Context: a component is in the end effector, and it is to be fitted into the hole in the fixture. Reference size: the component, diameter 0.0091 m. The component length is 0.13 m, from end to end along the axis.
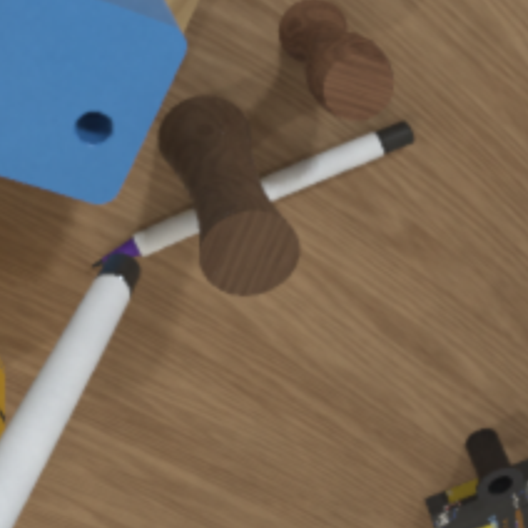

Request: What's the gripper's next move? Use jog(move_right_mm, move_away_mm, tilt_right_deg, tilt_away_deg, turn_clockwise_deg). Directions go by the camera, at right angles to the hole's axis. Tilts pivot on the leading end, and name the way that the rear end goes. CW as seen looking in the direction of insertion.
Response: jog(-0.7, -6.3, 18, 12, 0)
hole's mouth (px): (94, 128)
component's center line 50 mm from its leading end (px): (63, 378)
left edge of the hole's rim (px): (75, 132)
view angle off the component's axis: 29.0 deg
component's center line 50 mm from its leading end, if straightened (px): (147, 413)
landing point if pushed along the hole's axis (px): (100, 147)
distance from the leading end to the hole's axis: 6.3 mm
